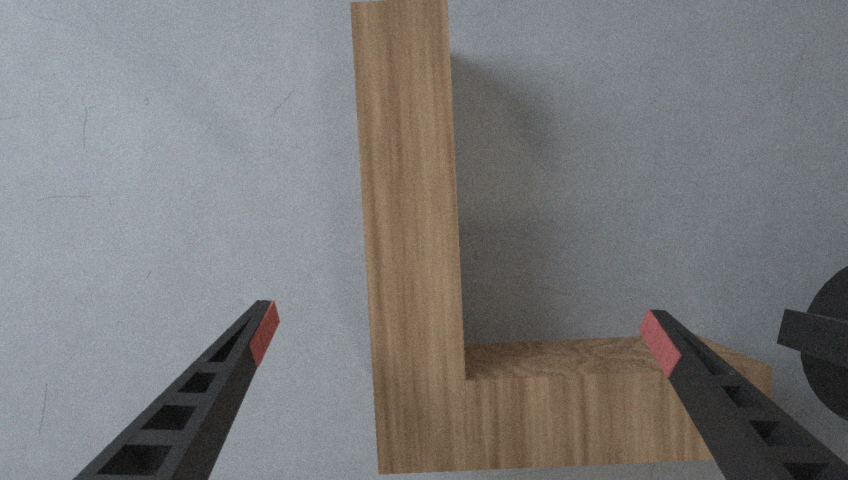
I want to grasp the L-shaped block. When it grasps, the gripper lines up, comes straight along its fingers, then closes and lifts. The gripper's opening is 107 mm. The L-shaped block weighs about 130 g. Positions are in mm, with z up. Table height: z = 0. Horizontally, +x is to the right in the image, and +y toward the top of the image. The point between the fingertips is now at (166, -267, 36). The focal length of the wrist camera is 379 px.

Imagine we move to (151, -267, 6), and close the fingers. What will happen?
A finger hits the L-shaped block on the way in.

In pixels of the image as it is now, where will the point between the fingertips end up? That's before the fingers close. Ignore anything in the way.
(411, 294)

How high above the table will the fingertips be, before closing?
6 mm
